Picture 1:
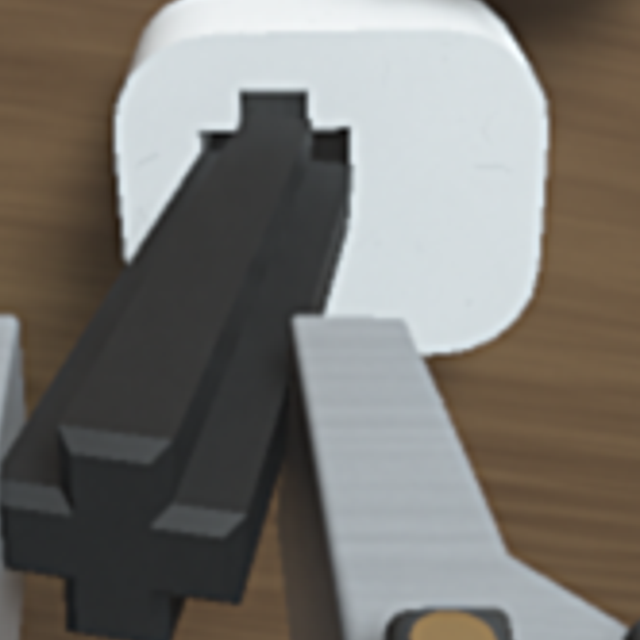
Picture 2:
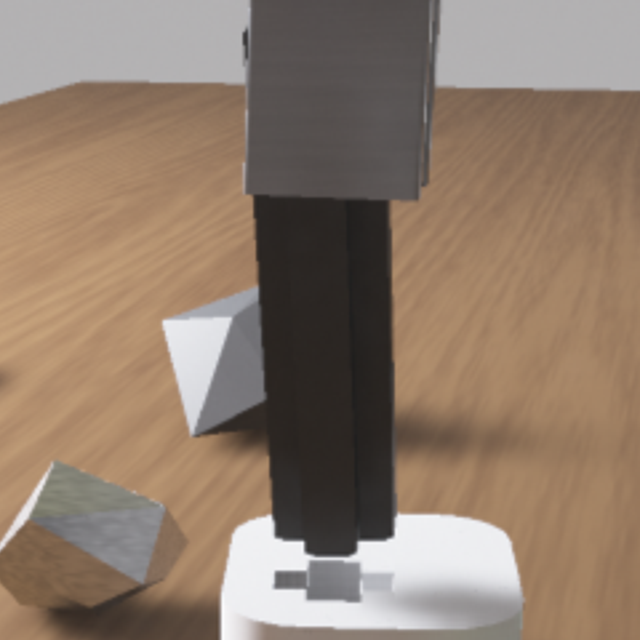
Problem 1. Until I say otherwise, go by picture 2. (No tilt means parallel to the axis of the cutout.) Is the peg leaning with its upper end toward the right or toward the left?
Its upper end is leaning toward the left.
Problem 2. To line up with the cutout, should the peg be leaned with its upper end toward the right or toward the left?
Its upper end should be leaned toward the right.
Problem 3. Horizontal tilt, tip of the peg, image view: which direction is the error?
Right
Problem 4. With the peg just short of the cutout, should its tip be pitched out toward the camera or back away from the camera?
Out toward the camera
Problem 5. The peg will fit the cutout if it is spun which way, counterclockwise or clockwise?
counterclockwise
